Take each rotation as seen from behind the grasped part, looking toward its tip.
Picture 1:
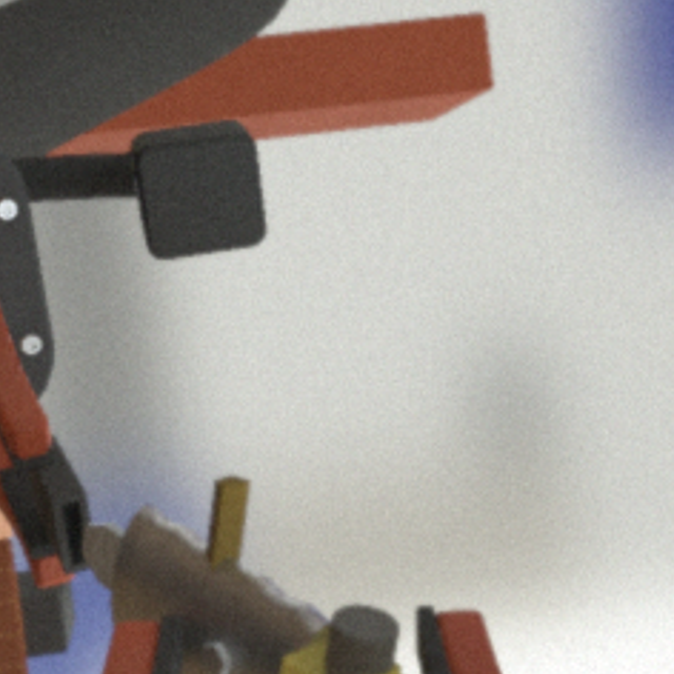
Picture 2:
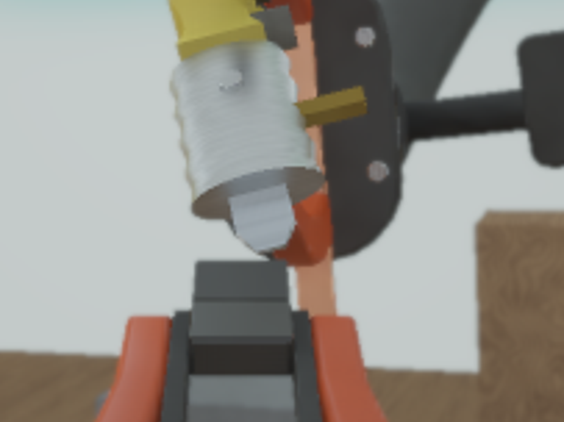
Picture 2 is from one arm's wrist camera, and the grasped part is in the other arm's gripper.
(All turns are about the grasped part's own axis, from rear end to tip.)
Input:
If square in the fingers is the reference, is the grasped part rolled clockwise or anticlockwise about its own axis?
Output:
clockwise
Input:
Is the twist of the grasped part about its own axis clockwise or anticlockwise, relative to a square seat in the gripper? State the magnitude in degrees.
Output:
clockwise, 13 degrees
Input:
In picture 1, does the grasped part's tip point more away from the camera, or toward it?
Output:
away
